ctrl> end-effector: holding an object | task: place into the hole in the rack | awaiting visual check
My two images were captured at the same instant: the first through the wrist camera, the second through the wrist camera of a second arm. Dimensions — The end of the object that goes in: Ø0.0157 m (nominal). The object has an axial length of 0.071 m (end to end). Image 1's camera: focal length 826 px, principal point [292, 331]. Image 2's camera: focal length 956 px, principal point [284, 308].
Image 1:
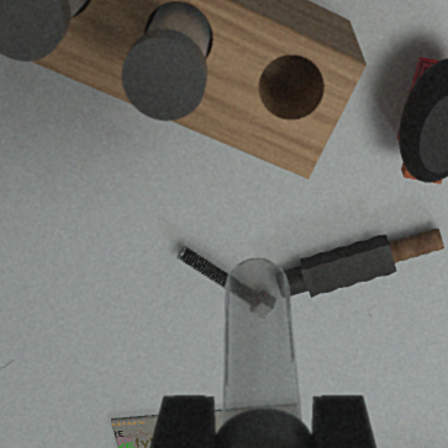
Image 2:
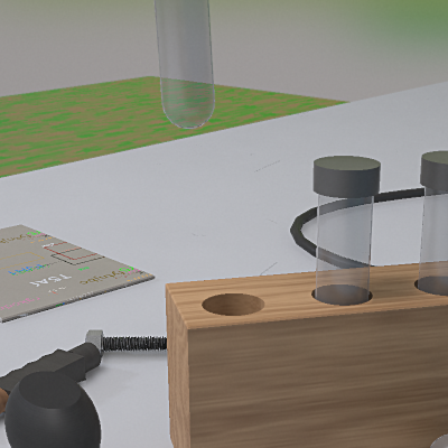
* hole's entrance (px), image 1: [291, 88]
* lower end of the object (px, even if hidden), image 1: [256, 273]
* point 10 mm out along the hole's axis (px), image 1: [292, 99]
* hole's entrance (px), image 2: [233, 304]
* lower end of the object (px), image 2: [190, 127]
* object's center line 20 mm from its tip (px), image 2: [185, 59]
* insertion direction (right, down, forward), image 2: [-0.01, 0.93, 0.36]
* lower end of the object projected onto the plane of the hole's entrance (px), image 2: [193, 267]
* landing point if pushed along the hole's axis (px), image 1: [257, 200]
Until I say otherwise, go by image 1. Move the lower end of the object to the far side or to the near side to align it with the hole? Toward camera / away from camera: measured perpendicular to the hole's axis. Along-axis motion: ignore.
near side
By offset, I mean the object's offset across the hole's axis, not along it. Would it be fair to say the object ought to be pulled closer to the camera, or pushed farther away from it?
pulled
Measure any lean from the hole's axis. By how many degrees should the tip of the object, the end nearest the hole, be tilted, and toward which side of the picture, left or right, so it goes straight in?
2° to the right
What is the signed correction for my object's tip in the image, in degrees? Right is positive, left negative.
2°
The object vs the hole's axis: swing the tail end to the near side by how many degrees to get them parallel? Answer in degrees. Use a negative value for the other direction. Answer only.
2
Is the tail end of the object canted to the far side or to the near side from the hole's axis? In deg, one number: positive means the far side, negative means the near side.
2
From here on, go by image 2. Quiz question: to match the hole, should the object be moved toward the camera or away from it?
Toward it
